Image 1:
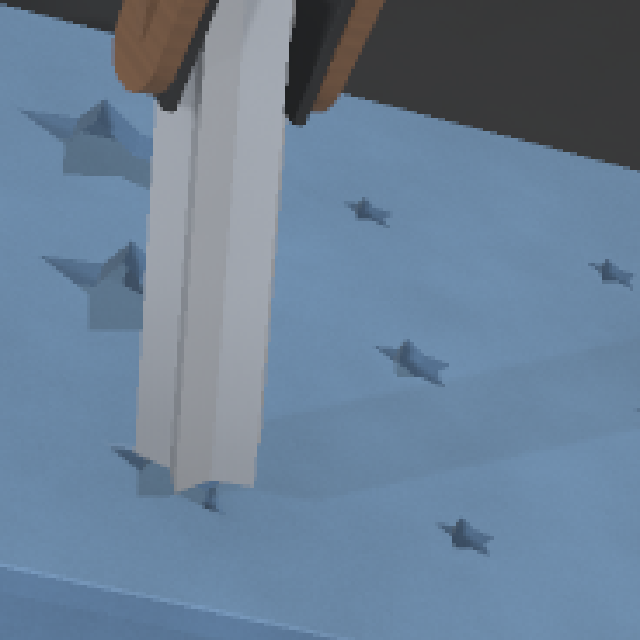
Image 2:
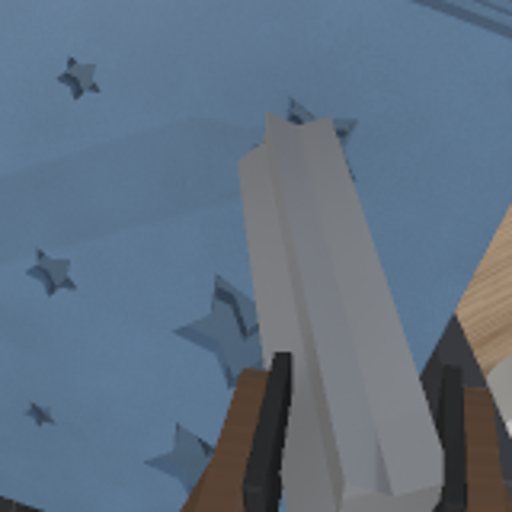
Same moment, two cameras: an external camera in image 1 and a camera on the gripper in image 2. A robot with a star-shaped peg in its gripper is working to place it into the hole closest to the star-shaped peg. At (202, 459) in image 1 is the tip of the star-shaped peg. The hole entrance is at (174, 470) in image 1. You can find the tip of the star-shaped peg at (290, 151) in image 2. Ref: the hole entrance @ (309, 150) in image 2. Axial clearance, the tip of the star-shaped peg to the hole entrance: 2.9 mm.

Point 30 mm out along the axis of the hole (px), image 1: (242, 305)
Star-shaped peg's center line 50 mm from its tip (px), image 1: (223, 166)
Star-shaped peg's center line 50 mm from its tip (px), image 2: (334, 334)
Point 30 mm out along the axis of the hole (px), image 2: (285, 230)
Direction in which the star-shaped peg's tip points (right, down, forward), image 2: [-0.18, -0.67, 0.72]
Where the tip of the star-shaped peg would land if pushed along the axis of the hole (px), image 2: (292, 145)
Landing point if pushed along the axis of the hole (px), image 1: (195, 475)

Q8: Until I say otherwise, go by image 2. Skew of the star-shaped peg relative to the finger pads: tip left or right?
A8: Left

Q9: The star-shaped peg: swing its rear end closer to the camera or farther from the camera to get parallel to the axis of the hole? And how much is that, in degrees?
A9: Closer, 0.5°

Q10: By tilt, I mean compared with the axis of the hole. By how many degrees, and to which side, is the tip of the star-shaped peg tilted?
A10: 16.1° to the left

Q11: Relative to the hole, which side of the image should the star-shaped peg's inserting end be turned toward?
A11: Right

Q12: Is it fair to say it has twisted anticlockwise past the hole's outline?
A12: Yes

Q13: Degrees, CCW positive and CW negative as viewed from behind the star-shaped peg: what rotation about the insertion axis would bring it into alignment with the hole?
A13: -6.0°

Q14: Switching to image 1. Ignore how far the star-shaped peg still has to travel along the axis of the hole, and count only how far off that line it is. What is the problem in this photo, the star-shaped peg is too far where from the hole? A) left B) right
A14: B

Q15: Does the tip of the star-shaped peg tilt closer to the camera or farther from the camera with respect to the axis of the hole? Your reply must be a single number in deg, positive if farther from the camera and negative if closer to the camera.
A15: 4.9
